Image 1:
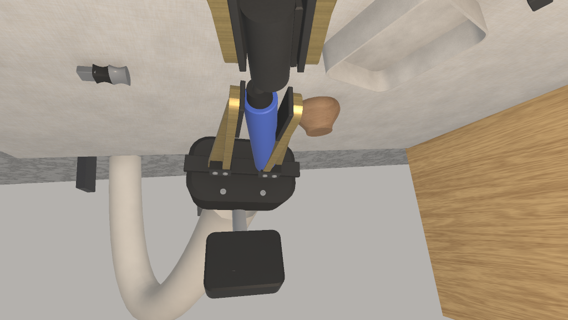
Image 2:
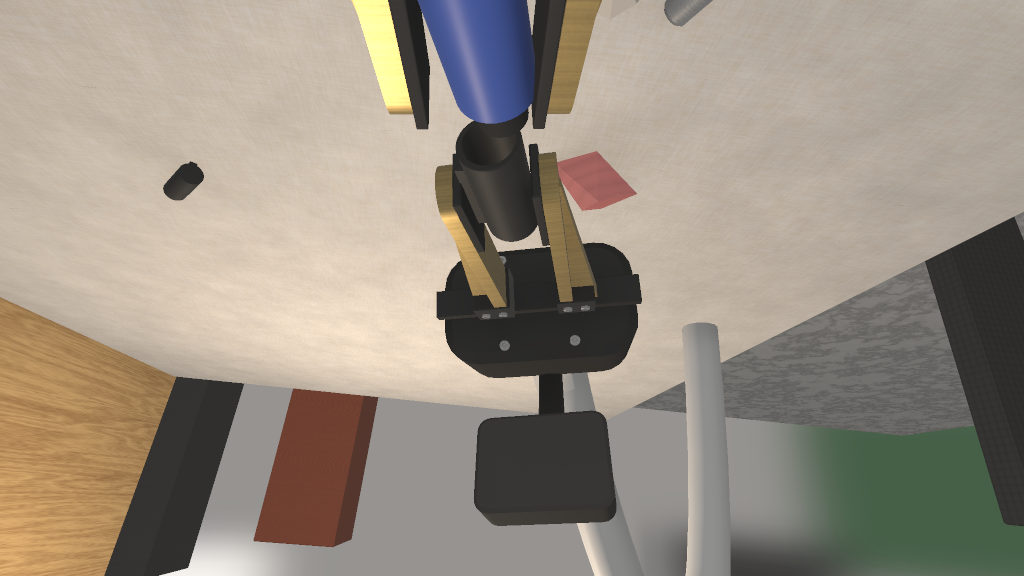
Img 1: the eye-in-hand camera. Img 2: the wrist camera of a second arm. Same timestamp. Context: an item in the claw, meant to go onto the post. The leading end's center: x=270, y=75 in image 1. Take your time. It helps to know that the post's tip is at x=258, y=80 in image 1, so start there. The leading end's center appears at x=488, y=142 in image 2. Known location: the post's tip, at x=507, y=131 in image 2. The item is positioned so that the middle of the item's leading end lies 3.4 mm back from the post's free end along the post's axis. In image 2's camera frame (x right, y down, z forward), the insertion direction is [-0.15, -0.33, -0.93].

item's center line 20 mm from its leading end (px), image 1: x=268, y=43
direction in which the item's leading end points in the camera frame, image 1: [-0.03, 0.29, 0.96]
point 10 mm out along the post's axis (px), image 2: x=513, y=155
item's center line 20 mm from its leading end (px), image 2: x=502, y=186
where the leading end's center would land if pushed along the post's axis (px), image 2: x=485, y=133
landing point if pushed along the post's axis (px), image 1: x=270, y=80
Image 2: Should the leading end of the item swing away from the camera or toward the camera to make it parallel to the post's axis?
toward
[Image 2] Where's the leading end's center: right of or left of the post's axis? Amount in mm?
5.1 mm left
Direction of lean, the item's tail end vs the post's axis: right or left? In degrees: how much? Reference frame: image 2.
0.3° right
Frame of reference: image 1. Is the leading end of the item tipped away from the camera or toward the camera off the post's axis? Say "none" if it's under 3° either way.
none
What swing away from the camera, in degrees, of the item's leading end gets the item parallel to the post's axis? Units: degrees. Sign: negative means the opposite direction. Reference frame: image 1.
-2.2
